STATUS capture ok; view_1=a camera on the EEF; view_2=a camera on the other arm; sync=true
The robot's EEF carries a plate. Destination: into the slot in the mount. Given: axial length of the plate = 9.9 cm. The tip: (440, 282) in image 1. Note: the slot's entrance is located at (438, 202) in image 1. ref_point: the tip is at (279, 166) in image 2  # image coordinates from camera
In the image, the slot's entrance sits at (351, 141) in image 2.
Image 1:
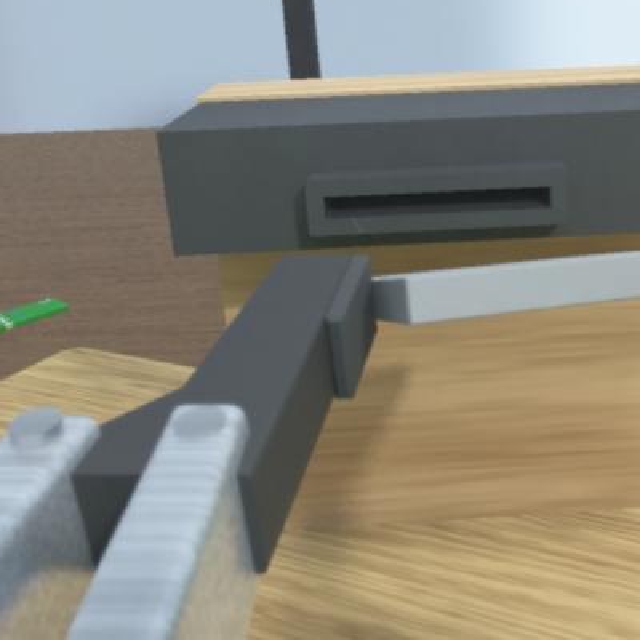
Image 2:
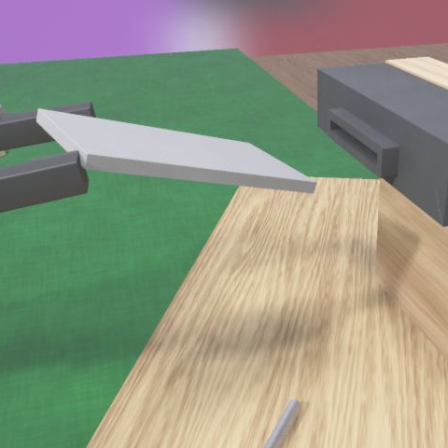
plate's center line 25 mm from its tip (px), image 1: (471, 281)
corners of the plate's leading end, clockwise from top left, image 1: (307, 284), (559, 258), (561, 281), (309, 309)
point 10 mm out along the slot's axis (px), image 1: (437, 214)
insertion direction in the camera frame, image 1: [-0.05, -0.29, 0.96]
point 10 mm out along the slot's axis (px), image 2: (332, 143)
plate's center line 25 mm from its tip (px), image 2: (234, 160)
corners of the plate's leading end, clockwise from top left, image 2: (249, 142), (317, 182), (314, 193), (246, 153)
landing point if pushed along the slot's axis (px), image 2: (352, 157)
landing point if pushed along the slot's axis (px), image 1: (444, 231)
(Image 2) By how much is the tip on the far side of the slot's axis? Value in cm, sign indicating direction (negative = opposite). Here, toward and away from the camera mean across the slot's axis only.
0.18
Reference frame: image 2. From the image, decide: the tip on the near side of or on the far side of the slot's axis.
far side
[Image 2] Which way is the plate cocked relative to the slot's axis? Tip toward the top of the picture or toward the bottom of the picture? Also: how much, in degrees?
12.3° down
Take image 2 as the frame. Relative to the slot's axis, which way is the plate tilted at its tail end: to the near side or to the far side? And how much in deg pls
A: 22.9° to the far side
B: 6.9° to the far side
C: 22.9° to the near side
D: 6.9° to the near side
C
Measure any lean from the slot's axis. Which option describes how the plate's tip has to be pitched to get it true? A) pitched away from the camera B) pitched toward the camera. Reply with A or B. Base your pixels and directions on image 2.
B
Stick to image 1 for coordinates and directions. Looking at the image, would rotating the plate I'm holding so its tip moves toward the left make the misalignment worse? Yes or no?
Yes
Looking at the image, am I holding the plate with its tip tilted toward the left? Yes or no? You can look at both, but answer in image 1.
Yes
